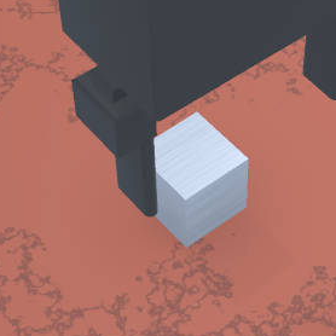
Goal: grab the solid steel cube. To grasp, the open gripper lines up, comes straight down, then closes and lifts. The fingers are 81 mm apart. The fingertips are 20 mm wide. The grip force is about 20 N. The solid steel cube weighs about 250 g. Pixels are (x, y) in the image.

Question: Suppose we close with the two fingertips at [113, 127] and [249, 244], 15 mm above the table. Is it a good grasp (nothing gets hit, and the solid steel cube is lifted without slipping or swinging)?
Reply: Yes.
